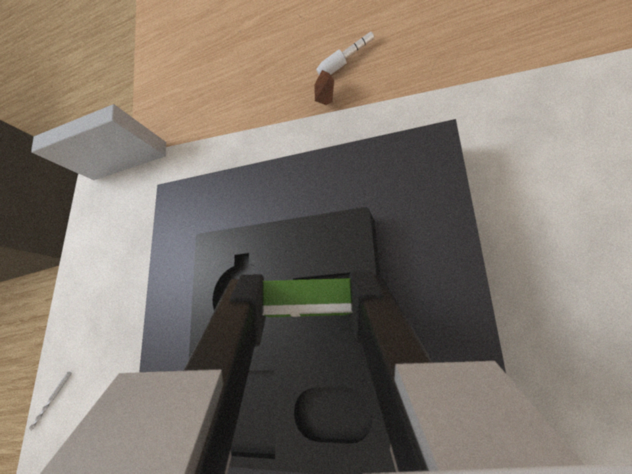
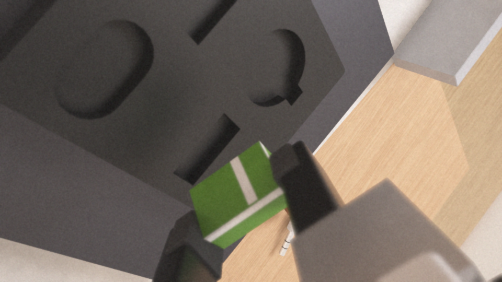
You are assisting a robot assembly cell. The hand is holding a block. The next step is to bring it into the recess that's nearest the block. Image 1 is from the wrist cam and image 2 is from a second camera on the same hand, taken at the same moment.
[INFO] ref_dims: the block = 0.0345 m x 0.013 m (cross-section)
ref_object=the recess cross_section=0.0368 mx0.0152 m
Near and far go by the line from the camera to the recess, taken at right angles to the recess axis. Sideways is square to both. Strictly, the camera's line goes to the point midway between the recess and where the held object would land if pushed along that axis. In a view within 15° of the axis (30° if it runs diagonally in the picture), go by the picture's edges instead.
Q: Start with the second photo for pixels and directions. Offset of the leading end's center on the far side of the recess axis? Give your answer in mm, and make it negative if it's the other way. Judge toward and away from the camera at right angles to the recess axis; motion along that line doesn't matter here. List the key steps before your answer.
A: The second photo: leading end at (231, 172), recess at (208, 150)
The first photo: leading end at (307, 301), recess at (324, 288)
Let g be the gap along the axis, d the offset away from the second photo's camera, and s the offset downward in the second photo
s ≈ 0.3 mm
In the second photo it looks 13.1 mm out along the axis: 0.68 g + 0.74 d = 13.1
In the first photo it looks 8.4 mm across the axis (down is positive): -0.92 d - 0.4 s = 8.4
Solving: g = 29.3 mm, d = -9.3 mm
Answer: -9.3
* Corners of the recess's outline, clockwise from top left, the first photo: (292, 278), (356, 271), (359, 300), (293, 305)
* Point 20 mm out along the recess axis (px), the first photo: (313, 284)
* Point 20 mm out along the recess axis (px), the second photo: (231, 170)
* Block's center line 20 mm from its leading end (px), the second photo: (248, 210)
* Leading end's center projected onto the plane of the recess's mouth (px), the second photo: (196, 140)
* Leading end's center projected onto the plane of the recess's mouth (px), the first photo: (325, 306)
